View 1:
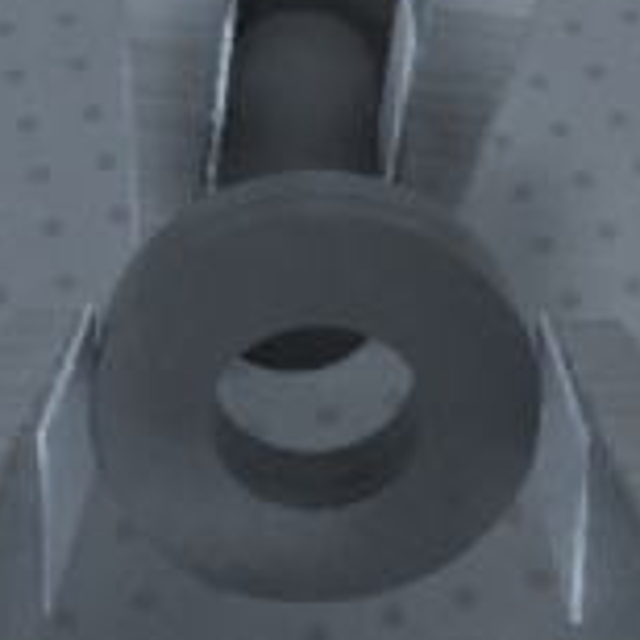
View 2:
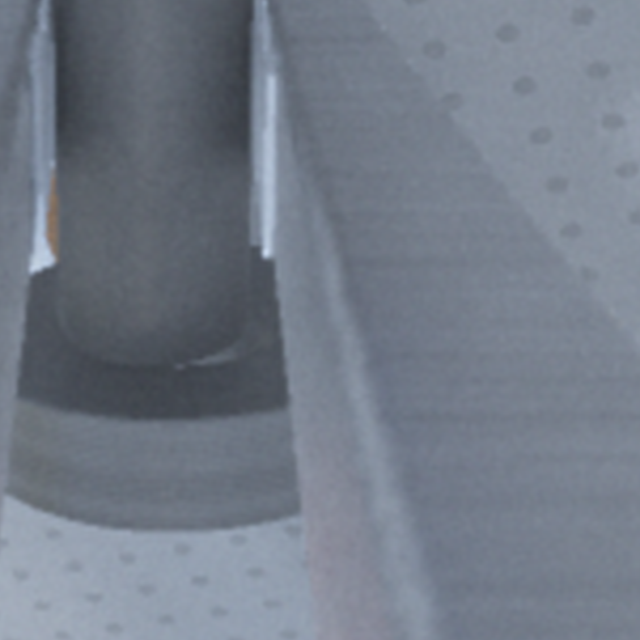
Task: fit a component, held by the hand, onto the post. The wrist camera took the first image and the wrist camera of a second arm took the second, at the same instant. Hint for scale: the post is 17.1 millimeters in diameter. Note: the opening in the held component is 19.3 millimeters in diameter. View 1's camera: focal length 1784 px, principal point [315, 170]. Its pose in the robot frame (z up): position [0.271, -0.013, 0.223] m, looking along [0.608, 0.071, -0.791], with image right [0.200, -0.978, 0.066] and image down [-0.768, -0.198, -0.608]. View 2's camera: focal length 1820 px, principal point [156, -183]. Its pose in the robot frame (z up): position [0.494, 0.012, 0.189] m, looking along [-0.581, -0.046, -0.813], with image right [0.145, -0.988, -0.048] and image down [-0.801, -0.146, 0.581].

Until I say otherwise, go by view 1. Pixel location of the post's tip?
[291, 301]
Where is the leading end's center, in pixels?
[312, 364]
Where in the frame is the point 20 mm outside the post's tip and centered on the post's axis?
[286, 441]
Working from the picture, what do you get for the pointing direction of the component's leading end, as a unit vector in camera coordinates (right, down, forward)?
[-0.04, -0.42, 0.91]
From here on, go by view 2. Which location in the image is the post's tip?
[153, 313]
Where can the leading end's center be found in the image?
[182, 320]
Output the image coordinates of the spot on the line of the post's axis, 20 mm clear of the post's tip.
[153, 507]
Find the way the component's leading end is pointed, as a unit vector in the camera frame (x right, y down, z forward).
[-0.04, -0.99, -0.13]
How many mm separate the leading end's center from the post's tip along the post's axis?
3 mm
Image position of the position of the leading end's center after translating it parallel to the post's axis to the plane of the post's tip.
[182, 287]
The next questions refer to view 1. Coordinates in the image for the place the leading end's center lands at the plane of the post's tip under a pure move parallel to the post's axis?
[313, 342]
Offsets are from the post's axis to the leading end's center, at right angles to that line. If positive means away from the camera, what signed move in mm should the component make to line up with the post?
-5 mm
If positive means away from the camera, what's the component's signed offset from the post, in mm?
+5 mm
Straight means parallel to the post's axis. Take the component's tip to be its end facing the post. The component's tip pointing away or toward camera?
away
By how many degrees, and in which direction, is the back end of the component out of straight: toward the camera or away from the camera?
8°, toward the camera
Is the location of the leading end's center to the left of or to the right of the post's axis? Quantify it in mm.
Right, 2 mm
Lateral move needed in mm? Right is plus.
-2 mm
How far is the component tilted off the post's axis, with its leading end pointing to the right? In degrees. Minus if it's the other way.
-3
